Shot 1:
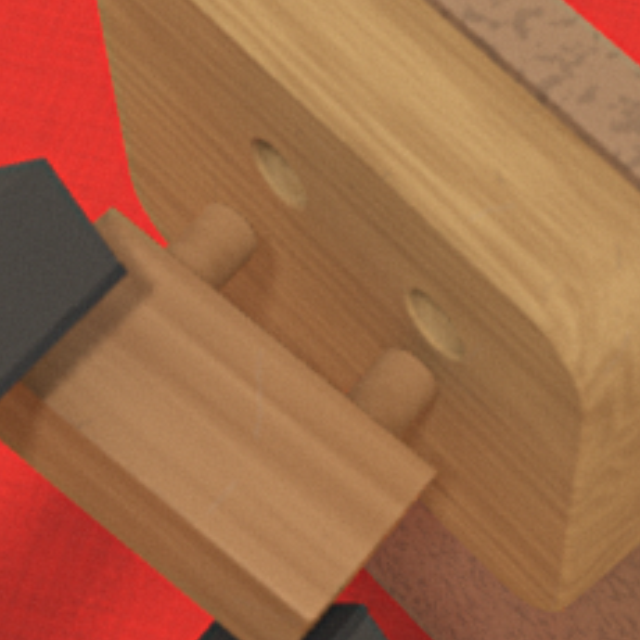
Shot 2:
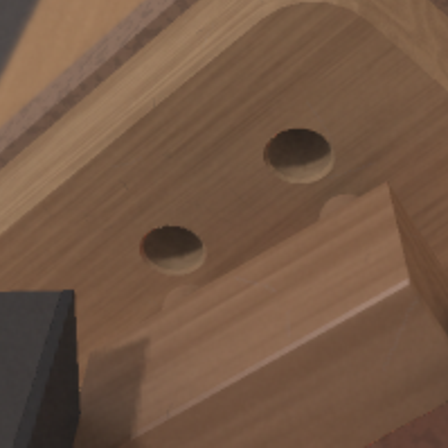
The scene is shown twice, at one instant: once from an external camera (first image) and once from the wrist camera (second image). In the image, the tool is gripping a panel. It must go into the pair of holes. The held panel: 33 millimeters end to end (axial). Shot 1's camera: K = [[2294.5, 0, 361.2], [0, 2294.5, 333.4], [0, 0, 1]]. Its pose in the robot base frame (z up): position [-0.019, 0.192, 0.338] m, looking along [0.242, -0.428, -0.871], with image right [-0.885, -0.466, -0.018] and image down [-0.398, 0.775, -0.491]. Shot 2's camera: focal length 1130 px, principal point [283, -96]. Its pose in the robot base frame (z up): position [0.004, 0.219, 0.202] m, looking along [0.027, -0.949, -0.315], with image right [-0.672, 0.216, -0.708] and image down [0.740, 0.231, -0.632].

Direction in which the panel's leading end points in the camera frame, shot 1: [0.57, -0.63, 0.52]
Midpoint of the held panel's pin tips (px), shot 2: [267, 262]
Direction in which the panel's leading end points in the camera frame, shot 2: [-0.02, -0.22, 0.97]
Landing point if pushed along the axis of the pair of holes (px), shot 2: [269, 241]
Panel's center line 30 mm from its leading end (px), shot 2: [268, 410]
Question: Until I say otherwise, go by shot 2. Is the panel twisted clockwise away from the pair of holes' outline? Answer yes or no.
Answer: Yes
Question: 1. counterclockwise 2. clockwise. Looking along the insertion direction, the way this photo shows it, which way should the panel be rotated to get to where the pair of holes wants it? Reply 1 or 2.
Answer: 1
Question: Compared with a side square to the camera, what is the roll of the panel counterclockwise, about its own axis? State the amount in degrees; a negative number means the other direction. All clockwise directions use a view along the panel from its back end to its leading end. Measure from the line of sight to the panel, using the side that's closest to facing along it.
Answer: 32
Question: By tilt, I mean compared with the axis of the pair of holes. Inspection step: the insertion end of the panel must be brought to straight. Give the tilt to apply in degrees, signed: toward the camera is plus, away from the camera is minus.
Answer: 16°
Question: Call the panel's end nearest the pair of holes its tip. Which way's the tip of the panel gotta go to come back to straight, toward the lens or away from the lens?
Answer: Toward
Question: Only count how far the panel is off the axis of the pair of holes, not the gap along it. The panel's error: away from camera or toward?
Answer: Away from the camera.
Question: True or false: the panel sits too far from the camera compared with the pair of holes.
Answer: True
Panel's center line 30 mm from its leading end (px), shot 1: [148, 485]
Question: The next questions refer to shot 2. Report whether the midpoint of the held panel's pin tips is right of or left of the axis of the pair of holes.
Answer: Right
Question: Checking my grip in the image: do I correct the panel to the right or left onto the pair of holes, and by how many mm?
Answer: Left, 5.1 mm
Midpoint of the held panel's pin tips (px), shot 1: [322, 298]
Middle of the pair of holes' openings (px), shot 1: [355, 248]
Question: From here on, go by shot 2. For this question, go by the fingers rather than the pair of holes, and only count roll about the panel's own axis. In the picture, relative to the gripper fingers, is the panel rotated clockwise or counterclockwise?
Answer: It's rotated counterclockwise.
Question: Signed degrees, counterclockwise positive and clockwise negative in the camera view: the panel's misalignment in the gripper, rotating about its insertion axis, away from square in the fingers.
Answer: 32°
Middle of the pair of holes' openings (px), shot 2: [234, 204]
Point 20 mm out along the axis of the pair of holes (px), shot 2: [221, 325]
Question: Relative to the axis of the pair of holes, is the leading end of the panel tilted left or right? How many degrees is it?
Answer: Left, 2°
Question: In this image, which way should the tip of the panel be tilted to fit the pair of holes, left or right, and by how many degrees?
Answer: Right, 2 degrees
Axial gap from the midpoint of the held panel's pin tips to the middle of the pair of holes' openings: 3.7 mm
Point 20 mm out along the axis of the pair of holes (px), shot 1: [207, 360]
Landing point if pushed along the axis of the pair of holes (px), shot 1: [348, 278]
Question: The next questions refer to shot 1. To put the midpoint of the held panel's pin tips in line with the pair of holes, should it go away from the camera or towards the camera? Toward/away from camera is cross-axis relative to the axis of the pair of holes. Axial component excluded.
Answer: Towards
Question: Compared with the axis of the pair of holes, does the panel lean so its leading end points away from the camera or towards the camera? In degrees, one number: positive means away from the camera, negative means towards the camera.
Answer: 14
